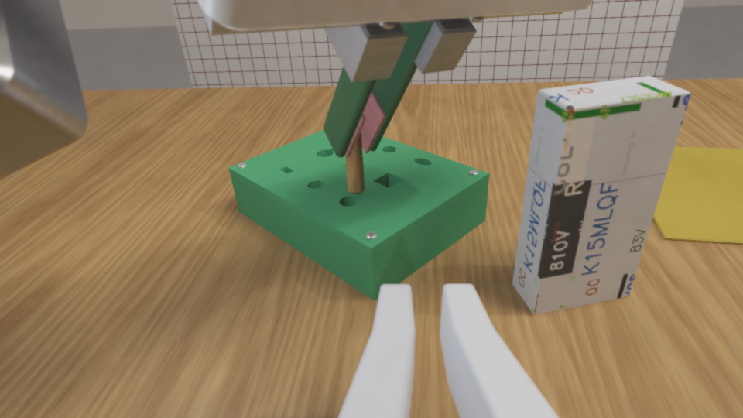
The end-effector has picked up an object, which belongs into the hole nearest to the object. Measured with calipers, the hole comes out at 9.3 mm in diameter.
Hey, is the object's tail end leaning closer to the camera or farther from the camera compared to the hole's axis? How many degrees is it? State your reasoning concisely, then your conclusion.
If it were straight, the object would be seen about 60° from end-on
It's seen about 71° from end-on
Its tail end leans 71 - 60 = 11° farther from the camera, so its tip points closer to the camera
Answer: Farther, 11°
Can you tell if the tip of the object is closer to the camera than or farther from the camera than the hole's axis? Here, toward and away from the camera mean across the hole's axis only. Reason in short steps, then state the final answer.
Tip at (356, 191), hole at (349, 201)
Gap along the axis ≈ 2.1 mm
Pushed straight in, it lands at (356, 195)
Its miss has a component of 4.7 px farther from the camera
Scale that way ≈ 1.08 px/mm
Offset = 4.7 / 1.08 = 4.4 mm
Answer: Farther
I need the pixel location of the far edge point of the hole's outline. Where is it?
(348, 196)
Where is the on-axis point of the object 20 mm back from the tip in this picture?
(353, 150)
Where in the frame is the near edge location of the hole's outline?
(349, 206)
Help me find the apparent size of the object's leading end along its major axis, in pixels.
13 px
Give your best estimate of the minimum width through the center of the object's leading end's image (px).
4 px
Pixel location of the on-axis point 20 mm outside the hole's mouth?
(345, 162)
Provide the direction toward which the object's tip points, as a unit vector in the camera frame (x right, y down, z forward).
[0.06, 0.93, 0.36]
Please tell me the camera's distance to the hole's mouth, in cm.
22.1 cm
